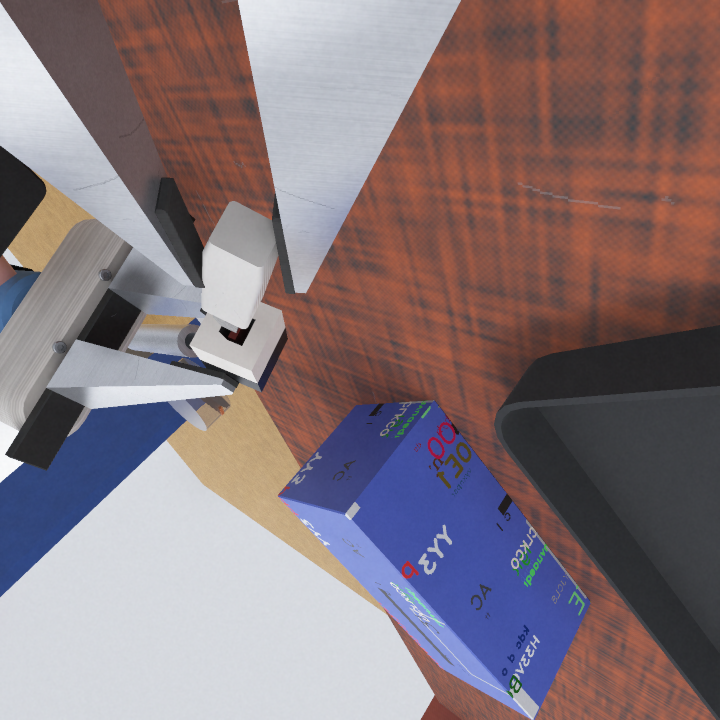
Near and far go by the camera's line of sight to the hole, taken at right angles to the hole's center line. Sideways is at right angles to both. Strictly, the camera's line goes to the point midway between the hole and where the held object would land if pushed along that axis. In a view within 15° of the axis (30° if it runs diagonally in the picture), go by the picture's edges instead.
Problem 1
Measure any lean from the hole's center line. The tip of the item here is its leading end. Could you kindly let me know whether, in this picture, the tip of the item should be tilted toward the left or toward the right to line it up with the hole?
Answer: The tip should be tilted toward the right.
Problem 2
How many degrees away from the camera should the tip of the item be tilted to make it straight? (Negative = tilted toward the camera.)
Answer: -11°
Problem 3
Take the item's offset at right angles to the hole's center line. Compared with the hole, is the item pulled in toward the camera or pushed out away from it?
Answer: Pushed out
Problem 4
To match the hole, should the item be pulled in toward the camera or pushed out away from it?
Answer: Pulled in
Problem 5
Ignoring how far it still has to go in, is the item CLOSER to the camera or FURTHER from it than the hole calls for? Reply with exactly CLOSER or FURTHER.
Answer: FURTHER
